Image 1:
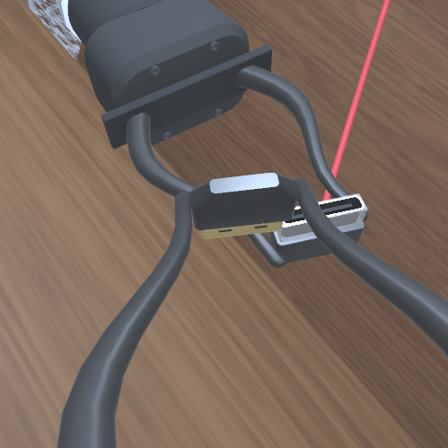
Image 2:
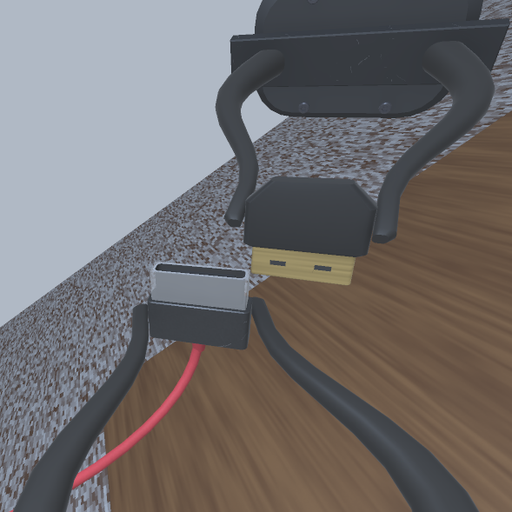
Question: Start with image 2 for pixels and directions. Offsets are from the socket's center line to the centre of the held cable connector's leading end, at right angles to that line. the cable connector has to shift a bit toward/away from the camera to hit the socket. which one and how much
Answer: away, 1 mm
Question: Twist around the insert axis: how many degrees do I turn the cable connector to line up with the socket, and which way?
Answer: 6.2°, counterclockwise
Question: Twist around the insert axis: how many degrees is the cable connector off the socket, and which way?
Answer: 6.2°, clockwise
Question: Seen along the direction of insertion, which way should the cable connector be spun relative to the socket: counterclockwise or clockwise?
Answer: It should be spun counterclockwise.
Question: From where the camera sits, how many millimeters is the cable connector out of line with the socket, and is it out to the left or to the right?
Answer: 31 mm, to the right
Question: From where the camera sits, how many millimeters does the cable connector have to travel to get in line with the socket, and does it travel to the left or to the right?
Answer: 31 mm, to the left
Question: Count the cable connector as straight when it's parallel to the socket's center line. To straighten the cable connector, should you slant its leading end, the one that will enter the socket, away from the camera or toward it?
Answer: away
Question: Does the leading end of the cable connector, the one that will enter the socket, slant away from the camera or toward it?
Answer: toward
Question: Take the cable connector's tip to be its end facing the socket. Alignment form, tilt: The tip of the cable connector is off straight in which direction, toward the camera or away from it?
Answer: The tip is off straight by 2.6° toward the camera.
